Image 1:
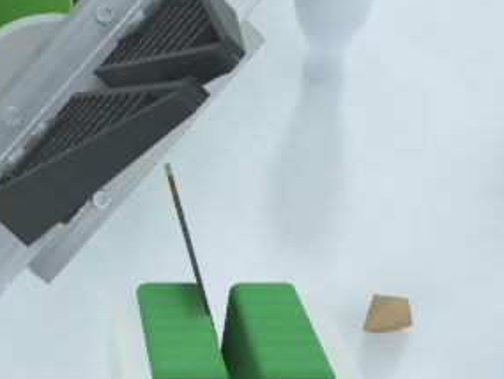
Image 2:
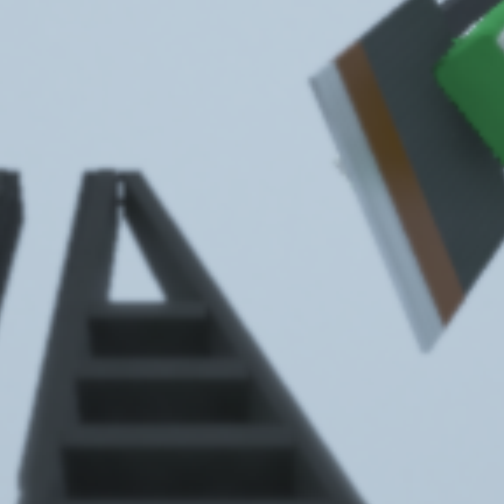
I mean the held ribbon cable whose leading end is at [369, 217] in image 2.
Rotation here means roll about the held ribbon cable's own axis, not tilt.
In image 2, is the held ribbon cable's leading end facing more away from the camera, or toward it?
Toward
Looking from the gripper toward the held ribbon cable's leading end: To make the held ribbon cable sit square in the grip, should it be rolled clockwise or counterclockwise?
Clockwise
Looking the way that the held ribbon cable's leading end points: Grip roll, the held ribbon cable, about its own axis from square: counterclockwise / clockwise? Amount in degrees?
18.9° counterclockwise
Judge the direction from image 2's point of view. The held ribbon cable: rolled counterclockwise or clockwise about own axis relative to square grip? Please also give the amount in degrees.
18.9° clockwise
